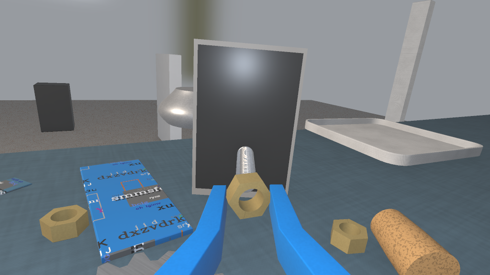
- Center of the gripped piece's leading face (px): (245, 190)
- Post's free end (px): (246, 183)
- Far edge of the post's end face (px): (246, 192)
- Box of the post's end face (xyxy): [235, 173, 256, 192]
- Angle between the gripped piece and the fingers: 14 degrees
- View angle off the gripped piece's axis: 32 degrees
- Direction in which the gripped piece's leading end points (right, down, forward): [-0.27, -0.32, 0.91]
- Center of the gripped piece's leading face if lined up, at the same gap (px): (246, 190)
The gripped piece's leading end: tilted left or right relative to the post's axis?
Left
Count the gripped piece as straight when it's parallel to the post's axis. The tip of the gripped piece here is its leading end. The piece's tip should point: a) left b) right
b
